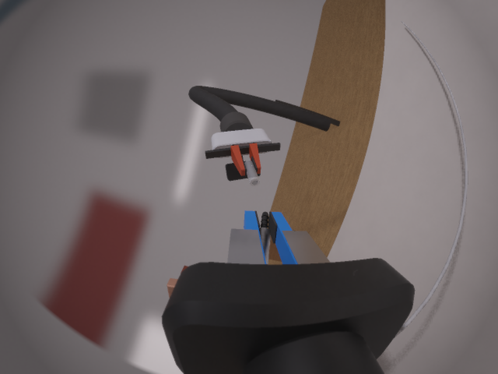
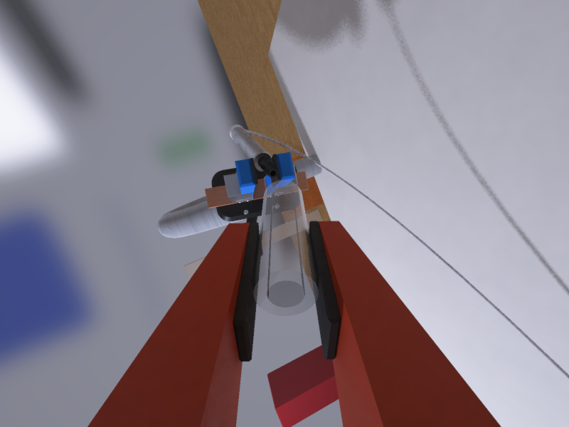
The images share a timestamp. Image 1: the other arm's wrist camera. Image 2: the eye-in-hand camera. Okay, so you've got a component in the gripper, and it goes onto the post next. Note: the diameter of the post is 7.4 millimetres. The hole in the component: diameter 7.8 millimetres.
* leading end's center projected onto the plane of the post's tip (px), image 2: (241, 145)
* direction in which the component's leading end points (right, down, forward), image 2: [-0.02, -0.51, 0.86]
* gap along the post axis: 67 mm
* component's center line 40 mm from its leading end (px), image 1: (248, 165)
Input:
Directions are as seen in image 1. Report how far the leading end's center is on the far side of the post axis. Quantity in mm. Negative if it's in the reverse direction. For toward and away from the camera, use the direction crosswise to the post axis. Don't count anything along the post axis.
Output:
20
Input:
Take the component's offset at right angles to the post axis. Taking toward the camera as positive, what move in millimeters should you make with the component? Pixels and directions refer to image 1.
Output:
20 mm
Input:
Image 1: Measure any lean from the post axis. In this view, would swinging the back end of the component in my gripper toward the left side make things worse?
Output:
Yes
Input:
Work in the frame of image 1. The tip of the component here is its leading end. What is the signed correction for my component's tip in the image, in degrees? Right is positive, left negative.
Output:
-19°
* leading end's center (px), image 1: (254, 182)
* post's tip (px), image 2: (273, 173)
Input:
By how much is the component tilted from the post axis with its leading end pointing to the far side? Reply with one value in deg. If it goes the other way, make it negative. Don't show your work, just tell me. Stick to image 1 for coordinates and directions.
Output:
-1
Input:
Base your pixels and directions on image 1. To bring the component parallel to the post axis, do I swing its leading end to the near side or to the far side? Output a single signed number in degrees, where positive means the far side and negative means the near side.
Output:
1
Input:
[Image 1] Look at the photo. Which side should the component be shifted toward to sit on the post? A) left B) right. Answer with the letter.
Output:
B
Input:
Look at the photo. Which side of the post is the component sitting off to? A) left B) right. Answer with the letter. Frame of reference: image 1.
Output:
A
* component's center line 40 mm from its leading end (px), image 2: (285, 282)
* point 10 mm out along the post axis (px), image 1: (266, 206)
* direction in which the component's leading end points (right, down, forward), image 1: [0.20, 0.66, -0.72]
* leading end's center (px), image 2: (283, 197)
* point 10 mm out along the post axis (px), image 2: (278, 179)
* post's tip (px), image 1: (265, 213)
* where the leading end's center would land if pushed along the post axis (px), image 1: (248, 223)
